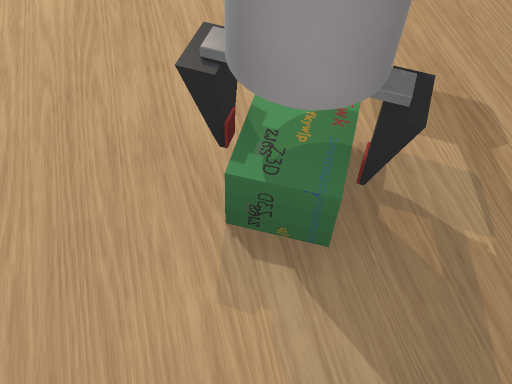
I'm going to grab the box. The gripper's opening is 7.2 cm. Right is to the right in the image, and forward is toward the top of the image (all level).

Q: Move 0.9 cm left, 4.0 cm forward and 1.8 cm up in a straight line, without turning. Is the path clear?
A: No
